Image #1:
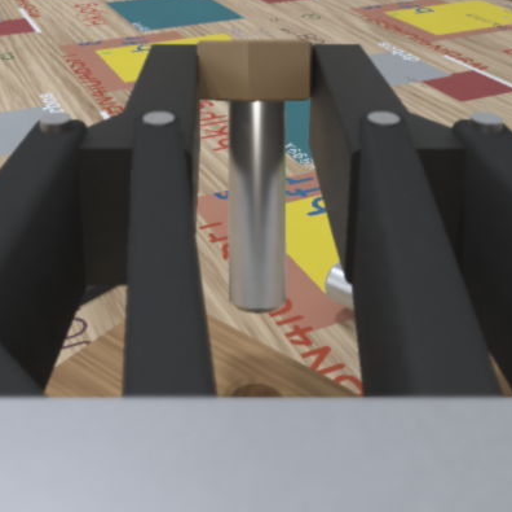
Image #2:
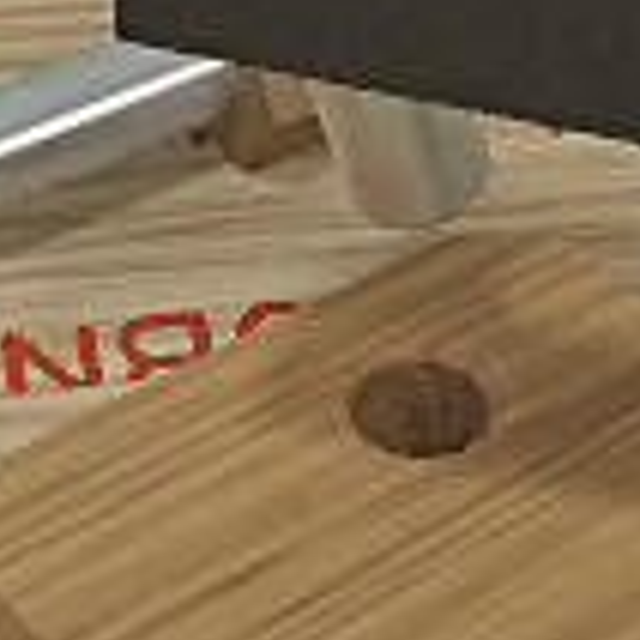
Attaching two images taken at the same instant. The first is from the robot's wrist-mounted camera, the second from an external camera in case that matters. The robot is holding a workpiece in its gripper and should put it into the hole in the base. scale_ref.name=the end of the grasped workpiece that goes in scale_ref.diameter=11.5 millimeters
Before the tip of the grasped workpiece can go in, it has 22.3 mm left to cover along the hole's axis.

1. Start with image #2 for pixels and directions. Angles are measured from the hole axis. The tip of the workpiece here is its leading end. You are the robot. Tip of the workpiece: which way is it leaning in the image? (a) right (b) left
a

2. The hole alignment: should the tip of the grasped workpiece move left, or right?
right

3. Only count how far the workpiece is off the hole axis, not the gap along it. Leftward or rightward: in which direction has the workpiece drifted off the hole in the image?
Leftward

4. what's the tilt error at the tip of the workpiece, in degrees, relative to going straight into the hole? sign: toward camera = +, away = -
+3°

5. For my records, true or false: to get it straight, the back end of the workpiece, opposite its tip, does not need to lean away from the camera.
True

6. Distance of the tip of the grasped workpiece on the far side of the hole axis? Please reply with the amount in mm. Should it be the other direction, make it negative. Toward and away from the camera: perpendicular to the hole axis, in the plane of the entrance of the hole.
-0.1
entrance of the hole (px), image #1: (257, 399)
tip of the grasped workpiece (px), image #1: (257, 306)
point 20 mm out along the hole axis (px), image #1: (258, 318)
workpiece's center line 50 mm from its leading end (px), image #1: (256, 55)
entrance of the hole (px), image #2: (419, 398)
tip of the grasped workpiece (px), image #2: (425, 194)
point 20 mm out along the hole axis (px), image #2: (433, 217)
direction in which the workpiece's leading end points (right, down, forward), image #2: [0.30, 0.68, 0.67]
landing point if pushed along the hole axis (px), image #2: (411, 399)
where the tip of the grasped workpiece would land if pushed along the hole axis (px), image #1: (255, 397)
